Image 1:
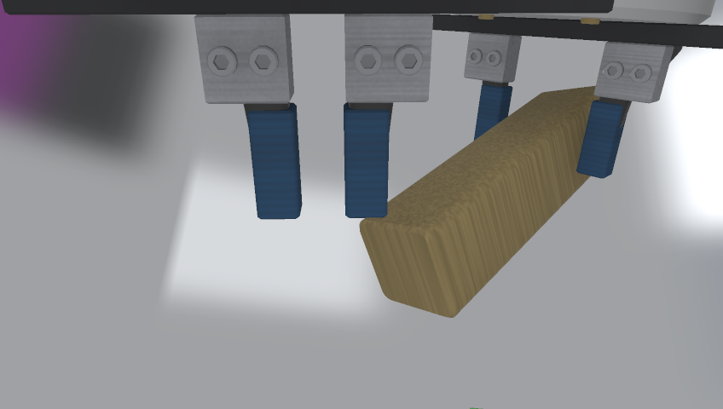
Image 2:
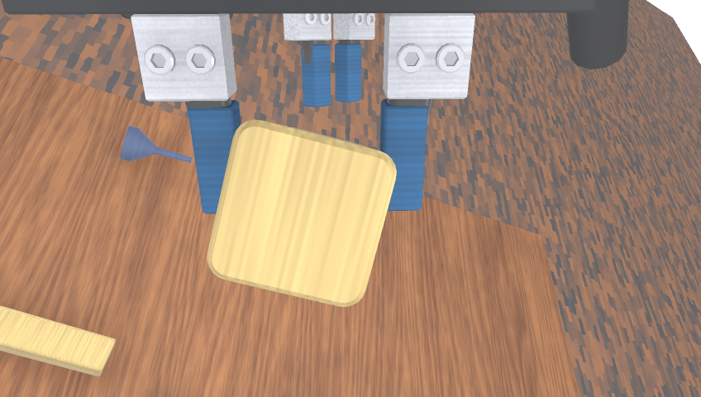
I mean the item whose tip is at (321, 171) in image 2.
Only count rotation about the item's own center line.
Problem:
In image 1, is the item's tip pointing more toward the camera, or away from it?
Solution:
Toward
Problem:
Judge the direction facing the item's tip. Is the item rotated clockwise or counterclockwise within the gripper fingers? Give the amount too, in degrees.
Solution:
15° counterclockwise
